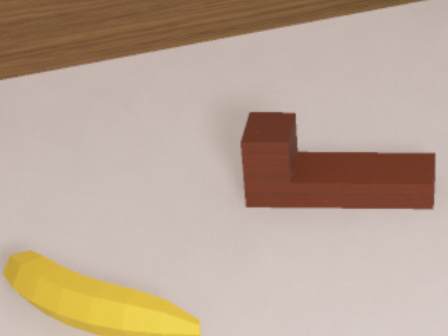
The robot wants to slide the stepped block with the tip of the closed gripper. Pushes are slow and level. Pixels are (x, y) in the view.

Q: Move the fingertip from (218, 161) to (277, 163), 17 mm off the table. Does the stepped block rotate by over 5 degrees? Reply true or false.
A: false
